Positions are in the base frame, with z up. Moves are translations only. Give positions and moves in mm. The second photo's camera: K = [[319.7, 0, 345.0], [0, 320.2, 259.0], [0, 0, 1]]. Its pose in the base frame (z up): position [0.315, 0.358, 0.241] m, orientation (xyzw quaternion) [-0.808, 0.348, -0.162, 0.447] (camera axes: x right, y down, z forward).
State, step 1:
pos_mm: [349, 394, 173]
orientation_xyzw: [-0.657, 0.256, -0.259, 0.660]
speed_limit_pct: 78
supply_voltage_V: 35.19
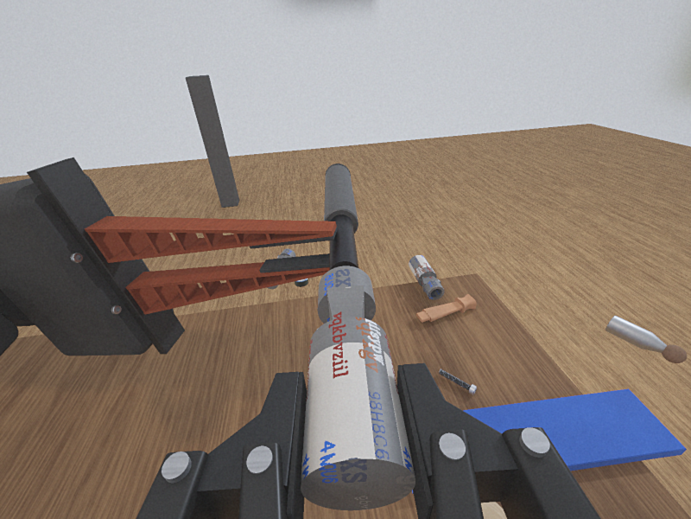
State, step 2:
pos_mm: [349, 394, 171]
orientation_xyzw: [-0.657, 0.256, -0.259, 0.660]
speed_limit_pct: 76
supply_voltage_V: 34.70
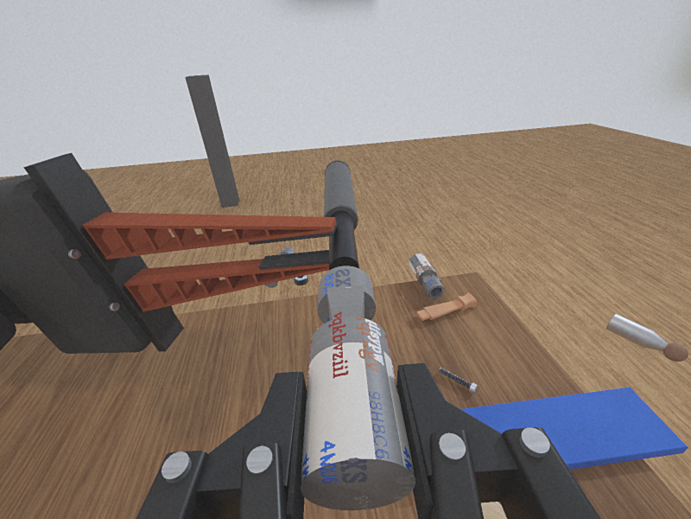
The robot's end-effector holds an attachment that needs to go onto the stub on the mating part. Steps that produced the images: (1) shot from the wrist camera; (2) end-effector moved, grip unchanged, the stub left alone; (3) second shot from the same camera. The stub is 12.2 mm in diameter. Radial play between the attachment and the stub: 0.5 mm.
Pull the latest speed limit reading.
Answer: 76%
